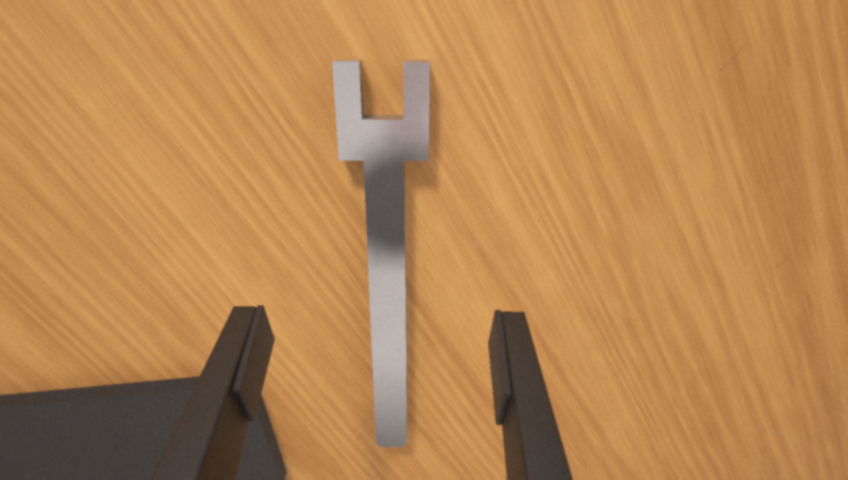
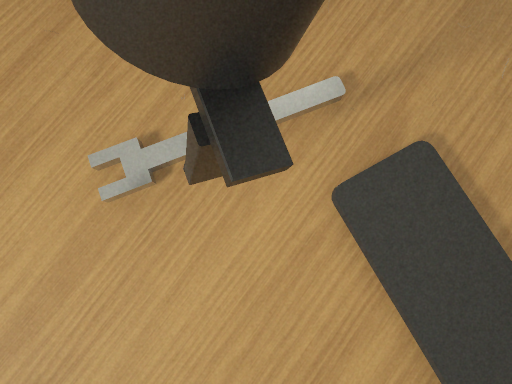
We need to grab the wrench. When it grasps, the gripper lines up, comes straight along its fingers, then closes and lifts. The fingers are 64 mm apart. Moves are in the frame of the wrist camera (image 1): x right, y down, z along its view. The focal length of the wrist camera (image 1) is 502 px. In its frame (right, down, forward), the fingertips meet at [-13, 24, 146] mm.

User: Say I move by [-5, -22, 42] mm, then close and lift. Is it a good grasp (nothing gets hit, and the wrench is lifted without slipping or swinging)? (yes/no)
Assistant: yes

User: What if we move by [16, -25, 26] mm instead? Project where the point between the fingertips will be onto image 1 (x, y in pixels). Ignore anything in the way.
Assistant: [433, 238]

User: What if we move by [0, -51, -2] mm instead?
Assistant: [380, 148]
